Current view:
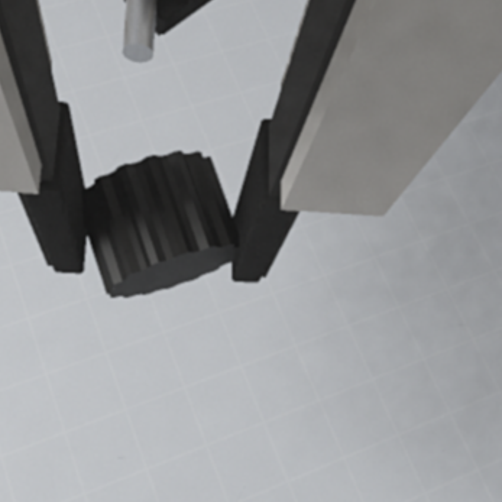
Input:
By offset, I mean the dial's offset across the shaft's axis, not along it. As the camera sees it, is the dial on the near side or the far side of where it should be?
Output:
the near side

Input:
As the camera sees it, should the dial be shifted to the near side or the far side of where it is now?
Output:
the far side

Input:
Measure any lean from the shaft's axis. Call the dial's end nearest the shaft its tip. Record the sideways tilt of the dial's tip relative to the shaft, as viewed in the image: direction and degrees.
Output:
Left, 21.2°

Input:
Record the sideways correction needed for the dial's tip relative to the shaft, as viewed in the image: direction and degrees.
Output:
Right, 21.2°

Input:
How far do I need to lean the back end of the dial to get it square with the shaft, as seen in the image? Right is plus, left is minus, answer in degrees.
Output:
-21.2°

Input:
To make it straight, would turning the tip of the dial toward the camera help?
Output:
No

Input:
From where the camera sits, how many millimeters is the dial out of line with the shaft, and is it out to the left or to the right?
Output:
3 mm, to the right

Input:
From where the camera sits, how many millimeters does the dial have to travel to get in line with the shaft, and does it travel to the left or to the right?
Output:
3 mm, to the left

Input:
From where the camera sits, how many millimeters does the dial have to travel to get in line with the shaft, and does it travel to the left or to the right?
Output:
3 mm, to the left
